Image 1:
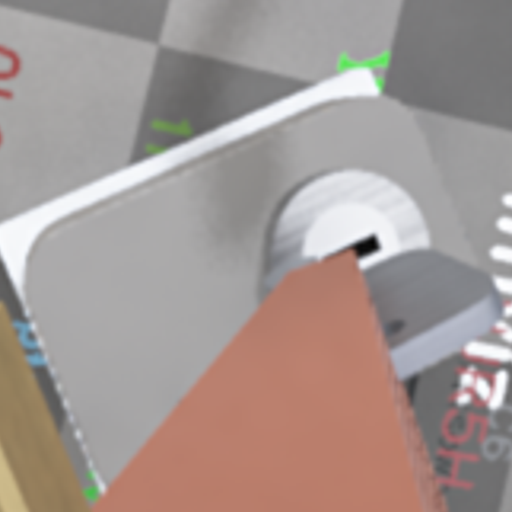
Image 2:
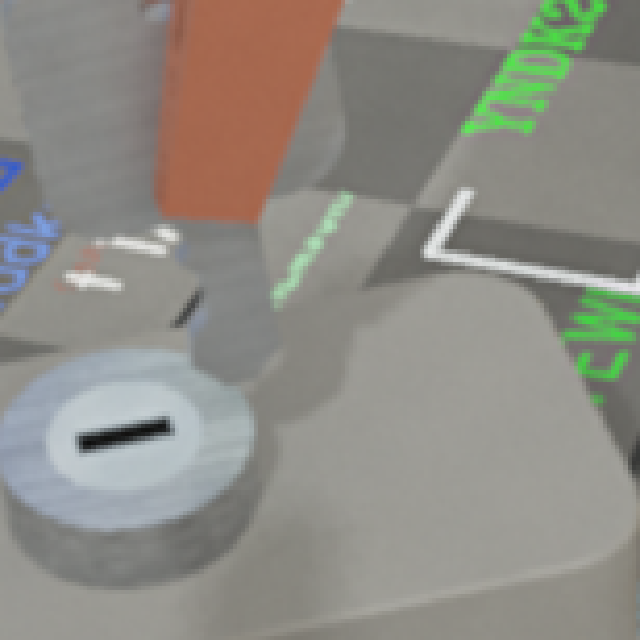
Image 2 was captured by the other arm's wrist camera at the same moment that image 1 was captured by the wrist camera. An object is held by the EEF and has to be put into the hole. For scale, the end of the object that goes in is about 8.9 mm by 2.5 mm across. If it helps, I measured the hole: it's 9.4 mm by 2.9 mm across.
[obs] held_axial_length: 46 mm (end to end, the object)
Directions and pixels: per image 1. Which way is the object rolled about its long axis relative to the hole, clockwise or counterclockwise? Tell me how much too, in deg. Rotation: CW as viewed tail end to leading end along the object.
0 degrees
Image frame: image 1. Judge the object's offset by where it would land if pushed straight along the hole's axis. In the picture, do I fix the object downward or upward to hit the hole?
Fix it upward in the picture.
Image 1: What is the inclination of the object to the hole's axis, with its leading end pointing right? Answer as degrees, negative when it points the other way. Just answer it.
-7
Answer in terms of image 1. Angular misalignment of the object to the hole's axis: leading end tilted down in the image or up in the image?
Up
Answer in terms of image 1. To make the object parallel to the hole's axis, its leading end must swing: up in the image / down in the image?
Down
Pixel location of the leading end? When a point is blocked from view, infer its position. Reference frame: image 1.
(286, 271)
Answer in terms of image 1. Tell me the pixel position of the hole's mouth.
(351, 253)
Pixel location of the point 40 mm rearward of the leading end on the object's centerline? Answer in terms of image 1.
(392, 340)
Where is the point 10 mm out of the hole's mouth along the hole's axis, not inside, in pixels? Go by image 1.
(367, 260)
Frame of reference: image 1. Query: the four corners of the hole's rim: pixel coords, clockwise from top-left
(320, 258), (375, 231), (383, 249), (327, 276)
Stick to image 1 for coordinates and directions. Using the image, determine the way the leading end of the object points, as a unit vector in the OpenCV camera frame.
[-0.35, 0.00, 0.94]
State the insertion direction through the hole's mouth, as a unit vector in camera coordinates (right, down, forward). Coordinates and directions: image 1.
[-0.23, 0.10, 0.97]
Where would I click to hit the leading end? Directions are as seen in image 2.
(238, 376)
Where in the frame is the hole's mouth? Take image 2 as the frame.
(124, 435)
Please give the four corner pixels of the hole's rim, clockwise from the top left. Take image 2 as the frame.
(73, 435), (169, 415), (175, 435), (79, 455)
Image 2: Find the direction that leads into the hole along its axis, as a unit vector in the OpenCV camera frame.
[0.09, 0.85, 0.51]
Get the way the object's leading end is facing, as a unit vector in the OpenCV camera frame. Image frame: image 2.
[0.19, 0.90, 0.40]
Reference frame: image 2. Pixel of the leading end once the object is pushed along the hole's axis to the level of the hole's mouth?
(244, 432)
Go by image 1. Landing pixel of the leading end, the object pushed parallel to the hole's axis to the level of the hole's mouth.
(278, 266)
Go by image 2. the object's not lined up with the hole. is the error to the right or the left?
to the right
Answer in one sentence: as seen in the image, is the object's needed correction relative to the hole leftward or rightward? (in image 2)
Its needed correction is leftward.
